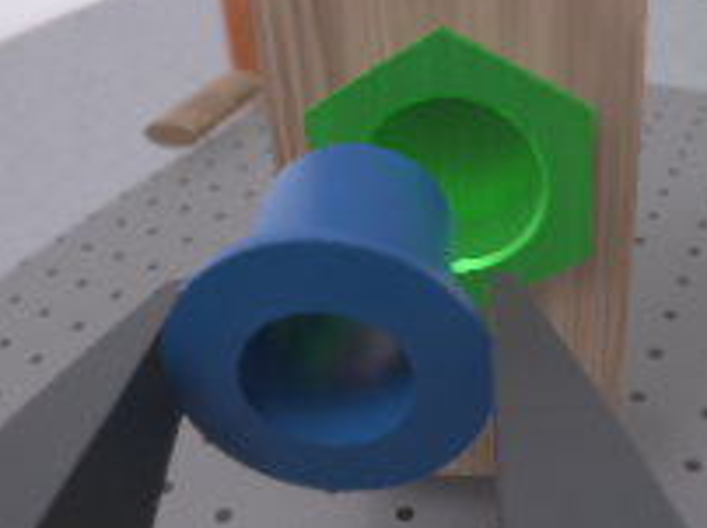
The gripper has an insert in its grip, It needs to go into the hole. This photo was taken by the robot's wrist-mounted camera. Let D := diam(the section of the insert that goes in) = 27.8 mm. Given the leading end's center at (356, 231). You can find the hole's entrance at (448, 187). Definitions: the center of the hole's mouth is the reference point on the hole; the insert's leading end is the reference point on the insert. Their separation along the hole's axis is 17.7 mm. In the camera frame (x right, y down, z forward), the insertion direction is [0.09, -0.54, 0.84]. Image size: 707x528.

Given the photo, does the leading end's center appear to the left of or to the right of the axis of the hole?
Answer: left
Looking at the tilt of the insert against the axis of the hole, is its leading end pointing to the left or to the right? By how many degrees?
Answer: 6° left
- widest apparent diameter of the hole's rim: 185 px
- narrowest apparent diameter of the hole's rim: 162 px
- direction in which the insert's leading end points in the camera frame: [-0.01, -0.55, 0.83]
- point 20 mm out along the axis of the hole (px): (433, 253)
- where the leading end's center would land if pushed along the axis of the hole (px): (379, 175)
